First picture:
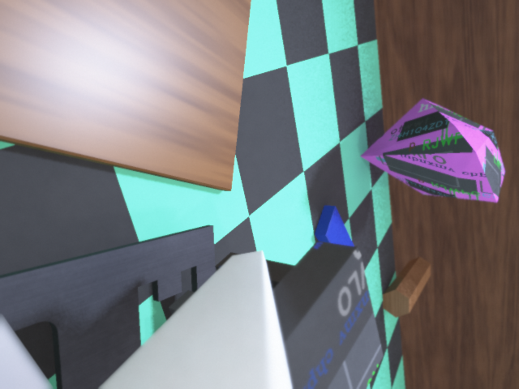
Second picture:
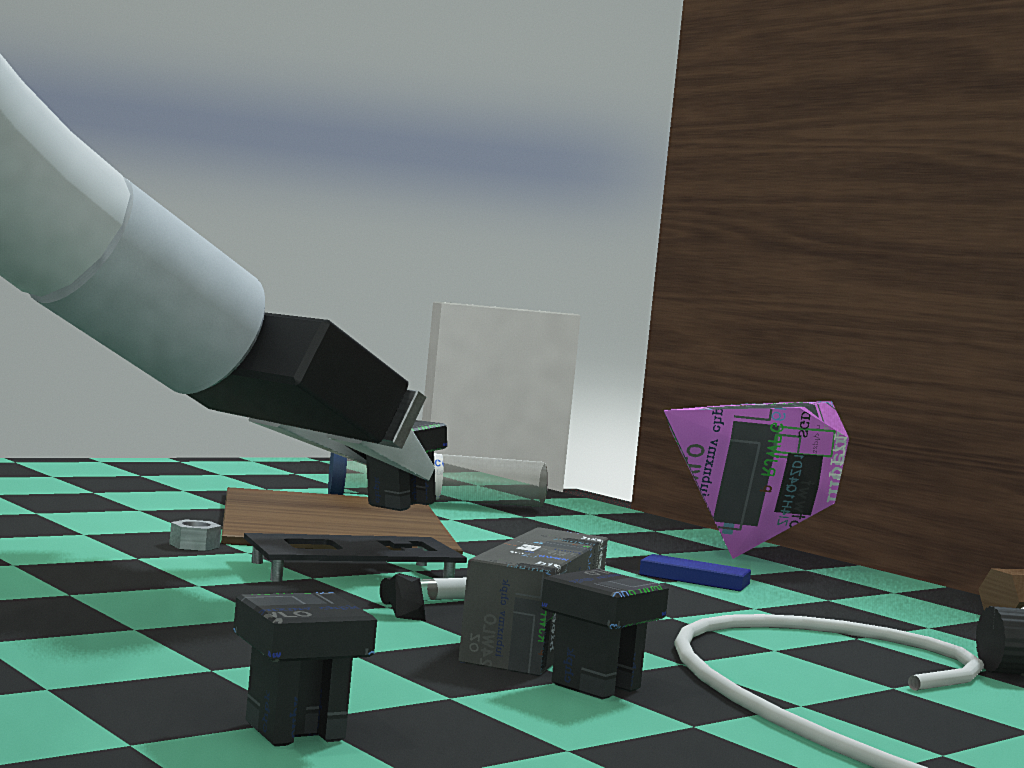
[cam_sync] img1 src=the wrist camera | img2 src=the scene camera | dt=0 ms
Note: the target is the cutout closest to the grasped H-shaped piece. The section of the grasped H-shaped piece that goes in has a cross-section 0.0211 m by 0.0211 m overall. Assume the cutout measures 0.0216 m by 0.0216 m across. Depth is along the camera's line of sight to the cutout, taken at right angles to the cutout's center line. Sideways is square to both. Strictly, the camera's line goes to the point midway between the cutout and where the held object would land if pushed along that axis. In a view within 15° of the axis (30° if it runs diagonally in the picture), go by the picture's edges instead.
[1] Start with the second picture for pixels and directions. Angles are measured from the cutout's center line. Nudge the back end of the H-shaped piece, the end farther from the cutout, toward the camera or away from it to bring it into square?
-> Away from it
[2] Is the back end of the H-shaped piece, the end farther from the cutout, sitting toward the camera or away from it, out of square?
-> Toward the camera
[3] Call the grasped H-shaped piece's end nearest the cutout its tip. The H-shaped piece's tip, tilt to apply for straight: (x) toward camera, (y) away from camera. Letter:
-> x
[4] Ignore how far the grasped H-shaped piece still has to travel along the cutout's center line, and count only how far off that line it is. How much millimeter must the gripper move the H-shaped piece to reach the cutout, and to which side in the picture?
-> 3.6 mm to the right
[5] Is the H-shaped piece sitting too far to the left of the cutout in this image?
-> Yes
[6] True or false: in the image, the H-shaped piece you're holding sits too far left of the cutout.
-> True
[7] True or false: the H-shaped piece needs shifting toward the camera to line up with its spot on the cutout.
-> True
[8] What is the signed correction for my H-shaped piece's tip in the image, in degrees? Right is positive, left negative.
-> -8°
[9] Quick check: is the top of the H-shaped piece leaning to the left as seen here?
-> Yes.
